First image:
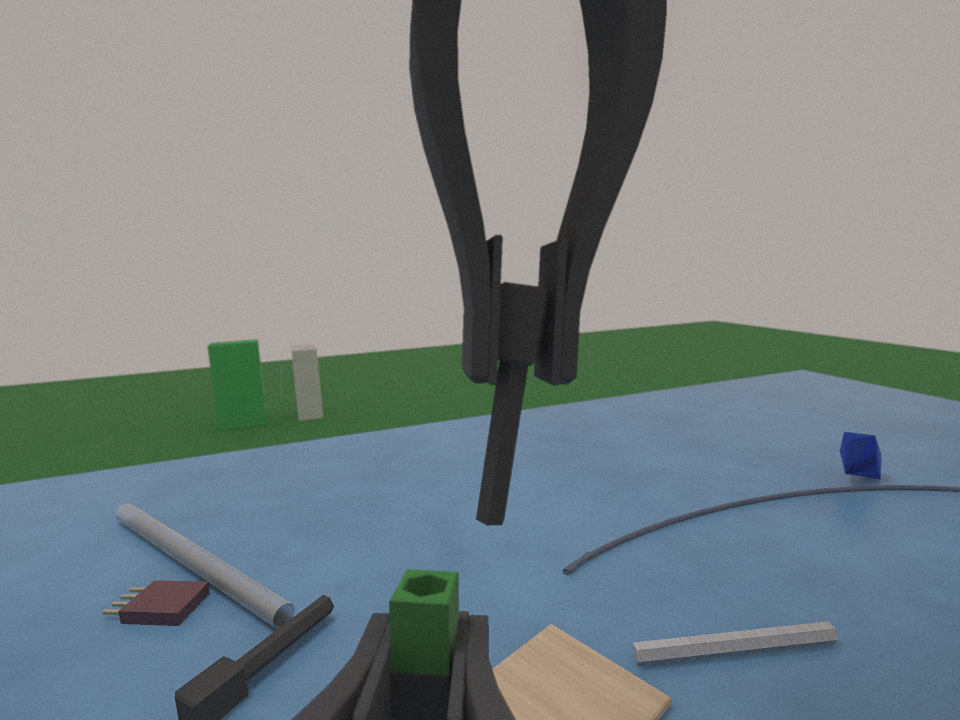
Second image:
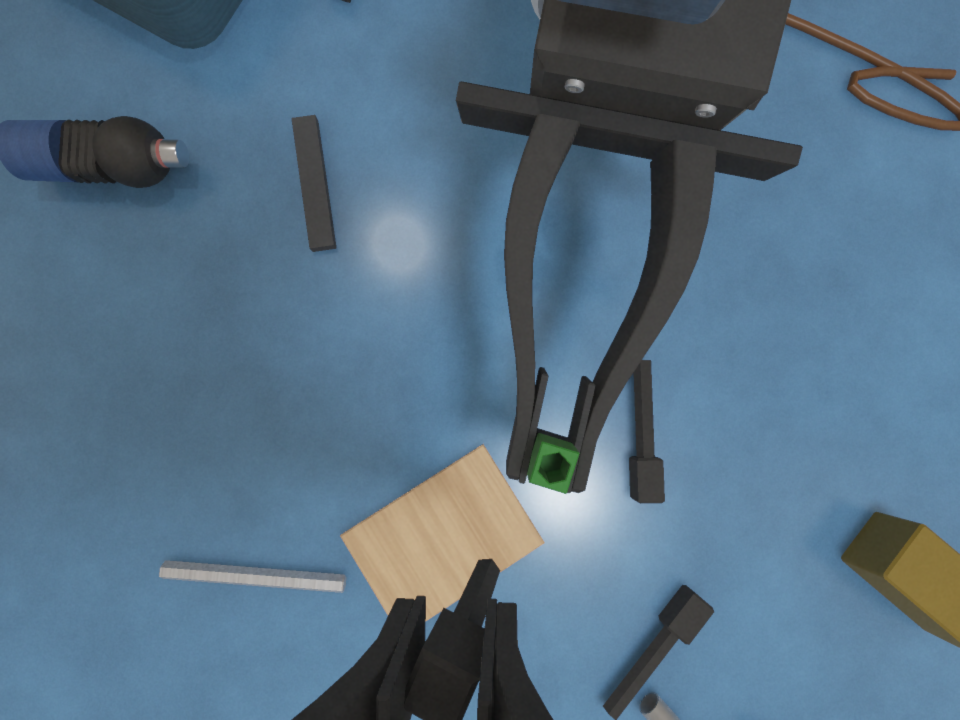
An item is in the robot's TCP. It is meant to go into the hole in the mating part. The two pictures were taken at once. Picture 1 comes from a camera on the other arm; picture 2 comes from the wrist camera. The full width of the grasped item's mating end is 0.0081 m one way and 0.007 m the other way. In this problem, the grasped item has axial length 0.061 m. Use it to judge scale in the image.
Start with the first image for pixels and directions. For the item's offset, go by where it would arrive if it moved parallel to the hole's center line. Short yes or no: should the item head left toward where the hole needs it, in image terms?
Yes
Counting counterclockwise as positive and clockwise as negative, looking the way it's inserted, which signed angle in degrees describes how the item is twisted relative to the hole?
-6°
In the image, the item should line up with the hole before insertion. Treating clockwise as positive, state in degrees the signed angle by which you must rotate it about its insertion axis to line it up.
-6°
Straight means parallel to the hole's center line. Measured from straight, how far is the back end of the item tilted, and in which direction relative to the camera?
4°, toward the camera
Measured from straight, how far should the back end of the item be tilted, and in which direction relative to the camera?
4°, away from the camera
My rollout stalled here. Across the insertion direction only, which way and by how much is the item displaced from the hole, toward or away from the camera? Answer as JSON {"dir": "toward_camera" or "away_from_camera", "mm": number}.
{"dir": "away_from_camera", "mm": 32.9}
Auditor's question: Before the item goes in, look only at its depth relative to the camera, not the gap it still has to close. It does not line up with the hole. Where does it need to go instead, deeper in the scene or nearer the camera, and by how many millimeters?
Nearer the camera, 32.9 mm
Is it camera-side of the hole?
No.
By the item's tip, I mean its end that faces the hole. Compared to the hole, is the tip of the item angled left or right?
Left.
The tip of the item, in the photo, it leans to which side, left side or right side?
left
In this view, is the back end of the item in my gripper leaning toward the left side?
No
